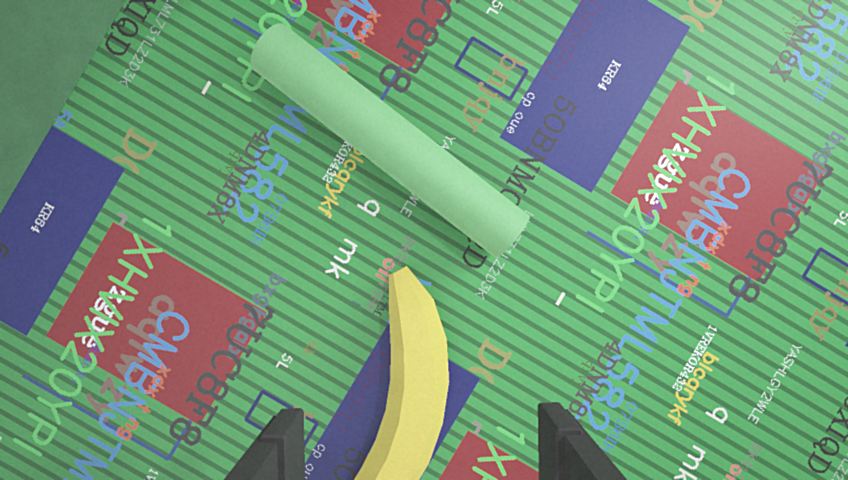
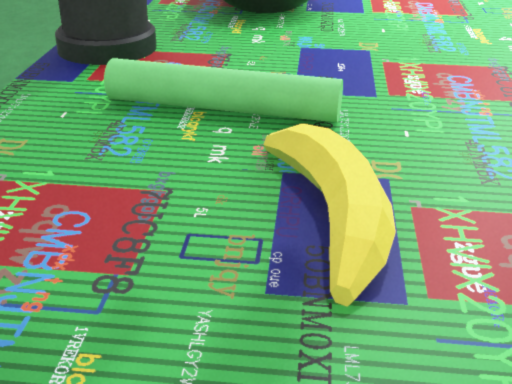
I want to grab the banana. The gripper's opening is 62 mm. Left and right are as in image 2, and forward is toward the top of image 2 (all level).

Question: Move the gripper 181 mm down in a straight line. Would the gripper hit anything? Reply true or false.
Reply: true
